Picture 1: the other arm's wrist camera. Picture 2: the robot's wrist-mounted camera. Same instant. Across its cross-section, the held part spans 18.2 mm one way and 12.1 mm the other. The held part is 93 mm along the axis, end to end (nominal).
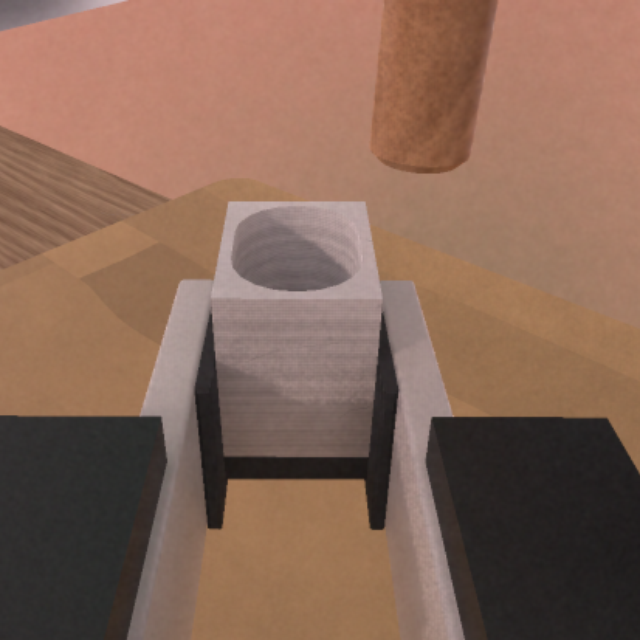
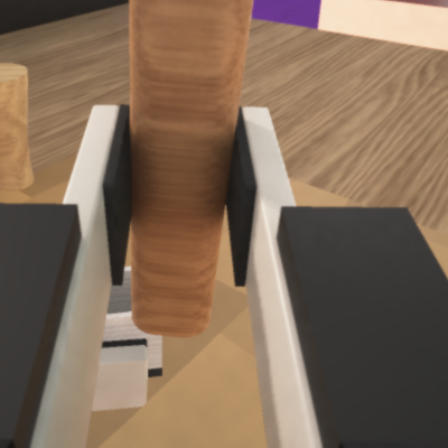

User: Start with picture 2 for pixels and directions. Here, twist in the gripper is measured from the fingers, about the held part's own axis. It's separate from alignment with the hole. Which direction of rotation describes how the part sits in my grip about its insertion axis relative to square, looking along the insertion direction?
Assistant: Clockwise
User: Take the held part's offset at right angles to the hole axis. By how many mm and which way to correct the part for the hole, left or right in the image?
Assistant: 14 mm left
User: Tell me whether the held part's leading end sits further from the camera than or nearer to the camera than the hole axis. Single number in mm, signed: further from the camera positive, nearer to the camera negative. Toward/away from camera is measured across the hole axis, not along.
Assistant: -15
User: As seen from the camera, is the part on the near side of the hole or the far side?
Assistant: near
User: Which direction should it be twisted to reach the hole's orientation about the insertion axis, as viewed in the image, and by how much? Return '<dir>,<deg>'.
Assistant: counterclockwise,11.7
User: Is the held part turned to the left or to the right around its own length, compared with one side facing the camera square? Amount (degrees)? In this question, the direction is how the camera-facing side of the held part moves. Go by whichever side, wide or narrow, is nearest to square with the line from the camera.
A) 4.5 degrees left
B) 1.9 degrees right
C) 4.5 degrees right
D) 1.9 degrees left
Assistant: D
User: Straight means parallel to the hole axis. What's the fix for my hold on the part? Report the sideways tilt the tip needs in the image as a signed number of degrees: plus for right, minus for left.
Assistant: 2.3°
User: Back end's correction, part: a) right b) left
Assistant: b
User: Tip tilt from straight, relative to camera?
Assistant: 1.9° away from the camera.
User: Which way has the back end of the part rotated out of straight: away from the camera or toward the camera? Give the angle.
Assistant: Toward the camera, 1.9°
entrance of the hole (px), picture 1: (296, 244)
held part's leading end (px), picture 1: (419, 151)
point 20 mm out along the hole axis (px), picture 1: (297, 58)
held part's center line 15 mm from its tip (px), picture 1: (438, 18)
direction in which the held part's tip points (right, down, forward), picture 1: [-0.03, 0.82, 0.58]
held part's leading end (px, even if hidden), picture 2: (170, 317)
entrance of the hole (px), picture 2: (112, 291)
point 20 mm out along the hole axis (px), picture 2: (106, 233)
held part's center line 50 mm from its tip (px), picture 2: (182, 134)
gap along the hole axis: 6 mm
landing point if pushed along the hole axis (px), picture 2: (170, 334)
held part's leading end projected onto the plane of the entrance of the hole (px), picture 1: (415, 196)
